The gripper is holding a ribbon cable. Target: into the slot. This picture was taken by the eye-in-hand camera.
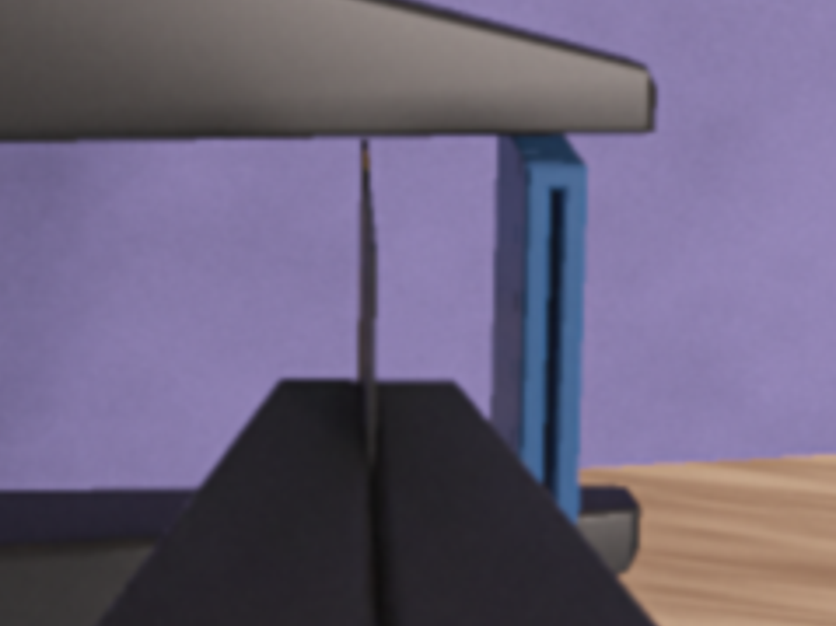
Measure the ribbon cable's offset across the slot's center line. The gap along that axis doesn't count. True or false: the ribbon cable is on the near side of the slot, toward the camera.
True

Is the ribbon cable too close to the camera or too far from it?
Too close

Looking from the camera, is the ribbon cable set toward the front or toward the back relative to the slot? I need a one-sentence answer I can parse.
It is set toward the front.

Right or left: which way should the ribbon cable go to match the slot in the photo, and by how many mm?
Right, 13.1 mm

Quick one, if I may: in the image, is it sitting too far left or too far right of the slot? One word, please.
left
